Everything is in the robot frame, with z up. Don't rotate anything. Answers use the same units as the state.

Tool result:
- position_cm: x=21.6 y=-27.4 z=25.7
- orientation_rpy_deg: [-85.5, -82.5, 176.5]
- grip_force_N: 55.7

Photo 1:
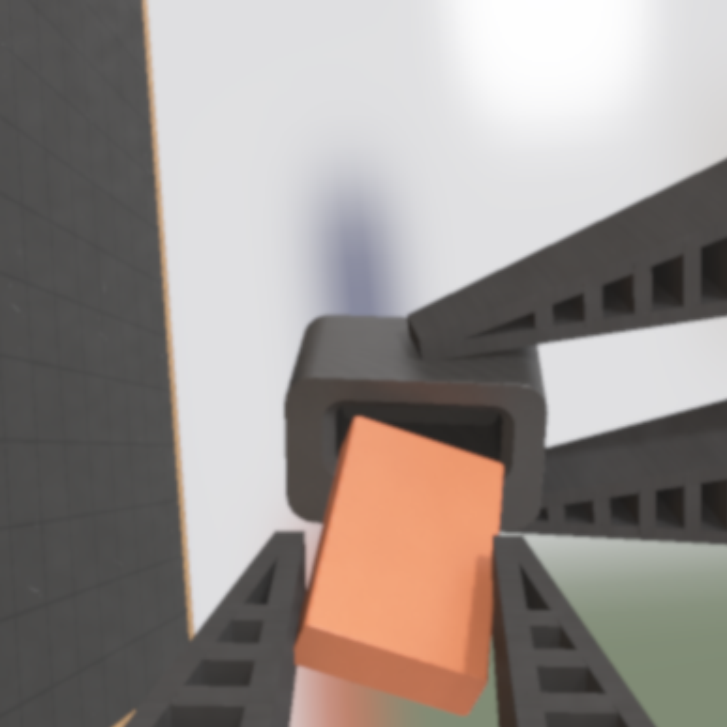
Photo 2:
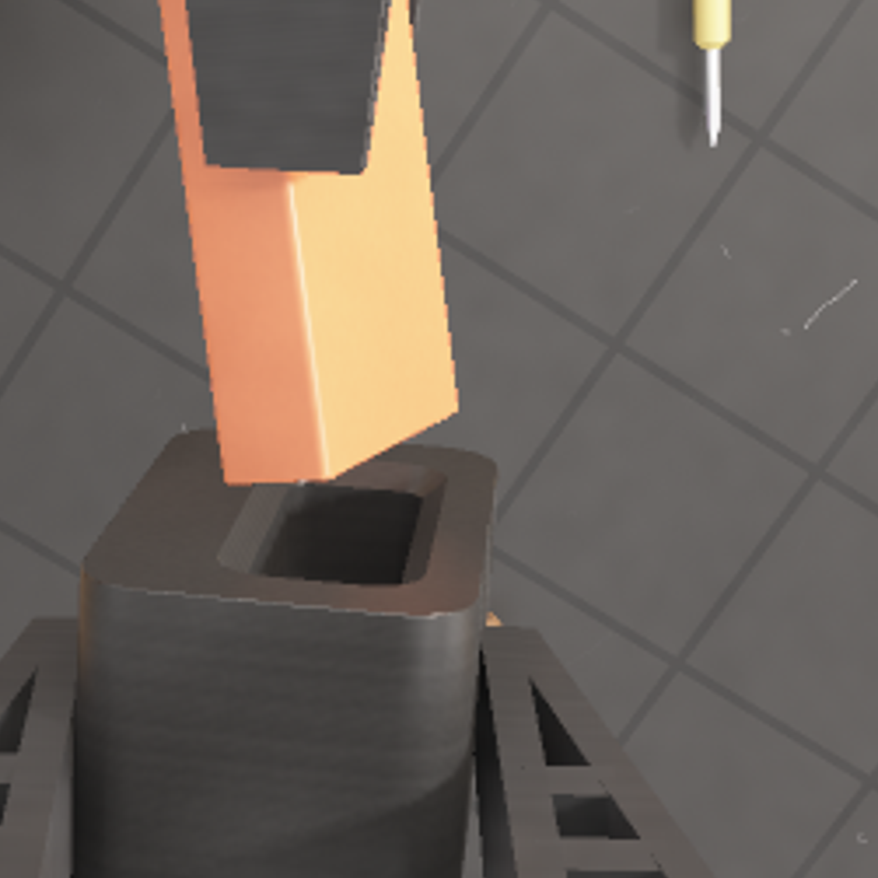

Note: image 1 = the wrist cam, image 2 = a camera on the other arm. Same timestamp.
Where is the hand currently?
x=21.6 y=-27.4 z=25.7
